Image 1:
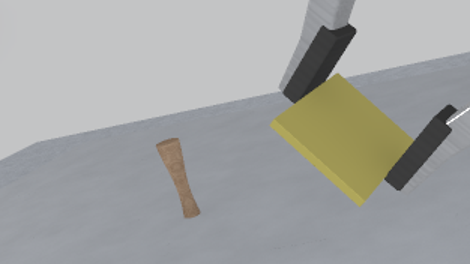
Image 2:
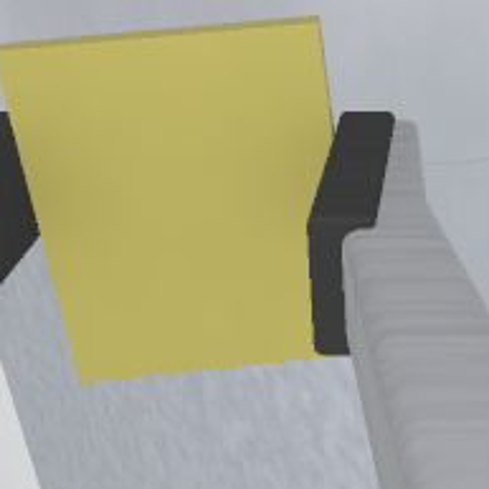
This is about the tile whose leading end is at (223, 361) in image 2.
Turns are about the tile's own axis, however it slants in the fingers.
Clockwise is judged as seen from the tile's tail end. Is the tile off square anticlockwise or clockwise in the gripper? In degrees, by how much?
anticlockwise, 4 deg
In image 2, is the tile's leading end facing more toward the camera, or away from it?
away
